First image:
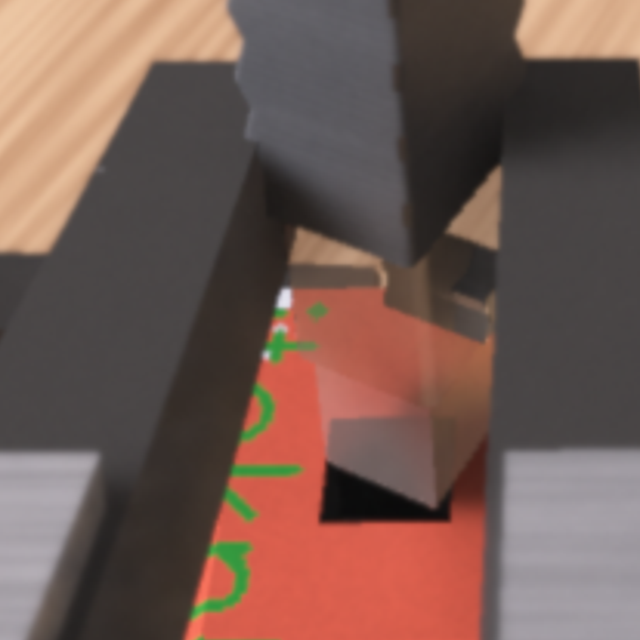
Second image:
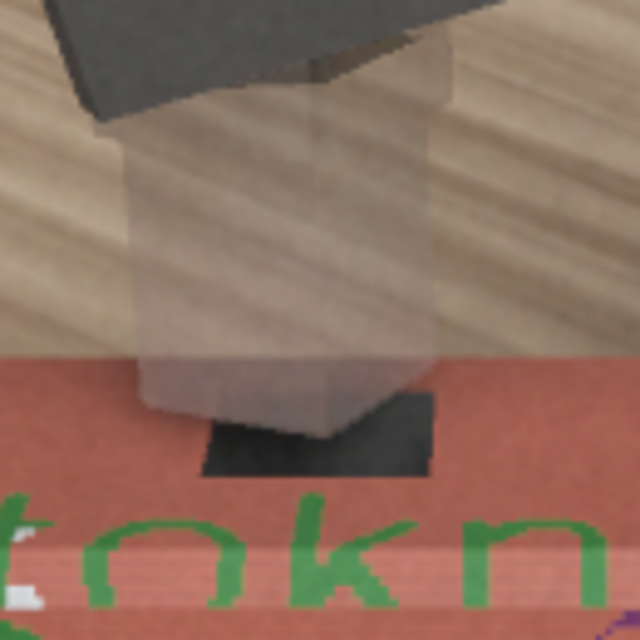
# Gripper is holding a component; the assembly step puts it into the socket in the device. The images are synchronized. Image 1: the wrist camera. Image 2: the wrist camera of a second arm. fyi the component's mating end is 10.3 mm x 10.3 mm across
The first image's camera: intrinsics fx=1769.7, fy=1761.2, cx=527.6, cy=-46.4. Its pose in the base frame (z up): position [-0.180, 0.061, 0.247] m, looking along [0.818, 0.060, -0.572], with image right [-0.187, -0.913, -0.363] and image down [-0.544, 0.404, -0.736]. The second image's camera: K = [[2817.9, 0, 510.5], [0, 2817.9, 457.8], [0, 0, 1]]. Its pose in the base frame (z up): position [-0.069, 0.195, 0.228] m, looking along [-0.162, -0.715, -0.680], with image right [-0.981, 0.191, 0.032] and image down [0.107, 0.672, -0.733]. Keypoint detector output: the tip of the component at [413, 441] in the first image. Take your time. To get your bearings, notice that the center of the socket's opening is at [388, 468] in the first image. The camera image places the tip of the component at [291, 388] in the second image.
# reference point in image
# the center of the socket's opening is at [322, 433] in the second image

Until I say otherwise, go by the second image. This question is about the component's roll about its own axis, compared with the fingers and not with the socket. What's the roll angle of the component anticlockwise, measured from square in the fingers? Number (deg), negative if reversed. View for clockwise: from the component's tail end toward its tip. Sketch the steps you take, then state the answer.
Across its tip, its midline runs from [206, 374] to [380, 403]
Square in the fingers, that would run from [190, 391] to [393, 386]
So it's rolled about 27° clockwise
So: -27

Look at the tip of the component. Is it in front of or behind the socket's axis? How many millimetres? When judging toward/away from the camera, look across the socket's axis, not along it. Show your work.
The second image: tip at [291, 388], socket at [322, 433]
The first image: tip at [413, 441], socket at [388, 468]
Let g be the gap along the axis, d the offset away from the second image's camera, and s the offset to the right in the second image
s ≈ -1.4 mm
In the second image it looks 2.2 mm out along the axis: 0.93 g + 0.38 d = 2.2
In the first image it looks 2.2 mm across the axis (right is positive): 1.0 d - 0.07 s = 2.2
Solving: g = 1.5 mm, d = 2.1 mm
So: 2.1 mm behind

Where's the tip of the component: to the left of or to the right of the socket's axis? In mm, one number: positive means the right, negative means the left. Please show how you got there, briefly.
Tip at [291, 388], socket at [322, 433]
Gap along the axis ≈ 1.5 mm
Pushed straight in, it lands at [292, 417]
Its miss has a component of 28.9 px to the left
Scale that way ≈ 20.98 px/mm
Offset = 28.9 / 20.98 = 1.4 mm
So: -1.4

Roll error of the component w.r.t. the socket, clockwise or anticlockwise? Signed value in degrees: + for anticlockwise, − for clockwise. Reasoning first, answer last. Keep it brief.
Across its tip, its midline runs from [206, 374] to [380, 403]
Matched to the socket, that would run from [190, 391] to [393, 386]
So it's rolled about 27° clockwise
So: -27

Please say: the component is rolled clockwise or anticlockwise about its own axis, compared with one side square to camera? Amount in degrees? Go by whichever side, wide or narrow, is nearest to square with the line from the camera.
33 deg clockwise

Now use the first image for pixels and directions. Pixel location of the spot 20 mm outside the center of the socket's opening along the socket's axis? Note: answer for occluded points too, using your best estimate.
[371, 299]

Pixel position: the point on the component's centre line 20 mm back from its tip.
[400, 265]

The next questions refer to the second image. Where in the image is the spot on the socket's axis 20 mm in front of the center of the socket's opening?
[310, 19]

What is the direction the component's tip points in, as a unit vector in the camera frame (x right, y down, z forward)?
[0.03, 0.93, 0.38]

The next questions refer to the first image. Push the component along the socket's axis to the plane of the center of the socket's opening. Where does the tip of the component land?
[414, 453]
